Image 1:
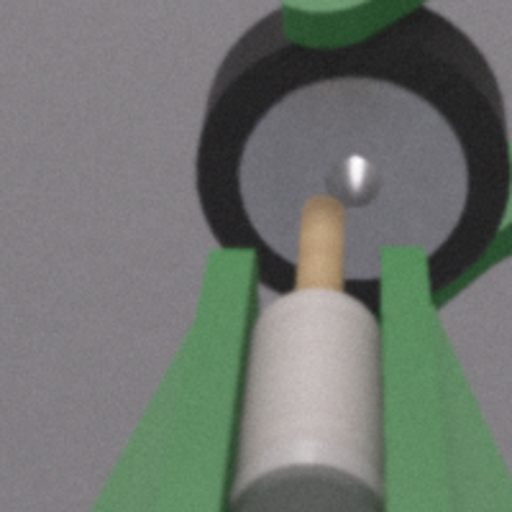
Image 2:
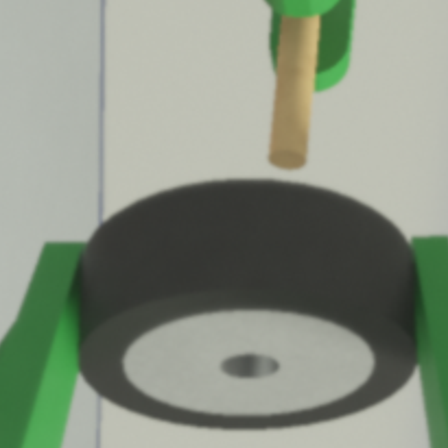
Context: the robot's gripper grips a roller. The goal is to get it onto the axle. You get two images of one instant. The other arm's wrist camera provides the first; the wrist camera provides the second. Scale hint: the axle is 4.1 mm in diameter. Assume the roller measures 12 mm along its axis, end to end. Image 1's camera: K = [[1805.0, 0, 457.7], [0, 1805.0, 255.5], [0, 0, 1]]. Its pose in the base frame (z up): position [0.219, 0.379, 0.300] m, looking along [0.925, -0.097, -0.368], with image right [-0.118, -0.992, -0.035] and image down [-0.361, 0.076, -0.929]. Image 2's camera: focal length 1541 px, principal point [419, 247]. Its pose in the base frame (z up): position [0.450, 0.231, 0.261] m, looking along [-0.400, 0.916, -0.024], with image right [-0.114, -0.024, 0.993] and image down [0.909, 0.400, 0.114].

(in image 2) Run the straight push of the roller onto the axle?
No. Swing the roller's tail end 5.1° to the left, pivoting on its leading end. Move the roller 0.28 cm to the right and 0.24 cm away from the viewer. Then guide it straight on.
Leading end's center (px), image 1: [353, 182]
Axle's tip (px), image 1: [323, 215]
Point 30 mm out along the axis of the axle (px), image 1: [328, 101]
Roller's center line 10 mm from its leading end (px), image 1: [355, 137]
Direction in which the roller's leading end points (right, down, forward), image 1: [0.03, 0.51, -0.86]
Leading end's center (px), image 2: [249, 258]
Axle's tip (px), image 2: [287, 160]
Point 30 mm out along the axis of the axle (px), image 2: [262, 428]
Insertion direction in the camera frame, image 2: [0.04, -0.88, 0.47]
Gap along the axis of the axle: 1.32 cm
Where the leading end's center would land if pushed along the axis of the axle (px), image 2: [261, 145]
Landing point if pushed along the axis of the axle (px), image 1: [353, 238]

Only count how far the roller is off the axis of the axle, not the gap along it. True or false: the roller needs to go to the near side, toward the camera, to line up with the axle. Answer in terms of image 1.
True

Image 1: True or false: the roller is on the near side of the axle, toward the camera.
False

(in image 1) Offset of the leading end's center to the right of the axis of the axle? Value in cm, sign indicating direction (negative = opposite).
0.29
